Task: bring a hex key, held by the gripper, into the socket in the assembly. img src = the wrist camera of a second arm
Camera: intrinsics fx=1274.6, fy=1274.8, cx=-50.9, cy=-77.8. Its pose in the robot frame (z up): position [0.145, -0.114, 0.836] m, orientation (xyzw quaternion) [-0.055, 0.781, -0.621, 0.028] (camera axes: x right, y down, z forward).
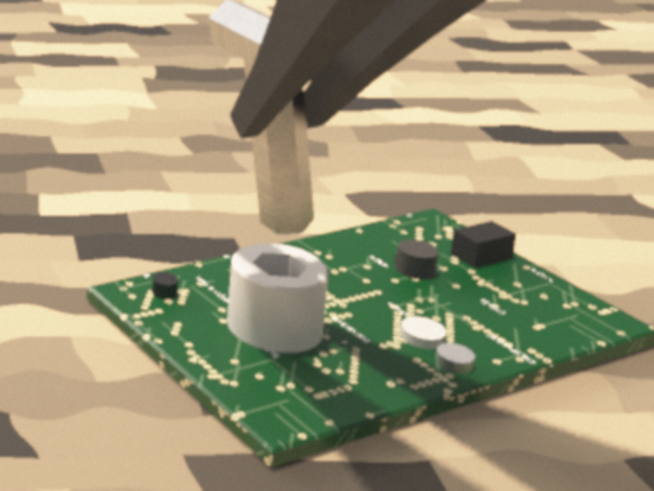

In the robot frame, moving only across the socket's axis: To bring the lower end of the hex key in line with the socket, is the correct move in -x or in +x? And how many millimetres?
+x, 1 mm

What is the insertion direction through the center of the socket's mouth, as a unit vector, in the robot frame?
[0.00, 0.00, -1.00]
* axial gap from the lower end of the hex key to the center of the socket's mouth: 8 mm
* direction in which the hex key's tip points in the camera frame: [0.16, 0.94, 0.30]

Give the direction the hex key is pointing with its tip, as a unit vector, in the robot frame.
[-0.17, -0.10, -0.98]

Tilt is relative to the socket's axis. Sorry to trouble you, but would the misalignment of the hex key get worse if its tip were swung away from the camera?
Yes

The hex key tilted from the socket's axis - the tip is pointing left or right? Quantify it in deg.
right, 9°

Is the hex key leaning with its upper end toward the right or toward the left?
Its upper end is leaning toward the left.
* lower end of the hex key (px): [287, 223]

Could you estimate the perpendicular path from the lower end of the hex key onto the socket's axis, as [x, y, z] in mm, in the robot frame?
[0.6, -0.2, 0.0]

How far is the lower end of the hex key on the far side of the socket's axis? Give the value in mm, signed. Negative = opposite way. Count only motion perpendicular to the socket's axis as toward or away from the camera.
0
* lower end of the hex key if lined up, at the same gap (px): [283, 222]
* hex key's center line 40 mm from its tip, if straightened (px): [306, 11]
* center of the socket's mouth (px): [280, 264]
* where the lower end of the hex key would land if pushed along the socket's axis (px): [283, 265]
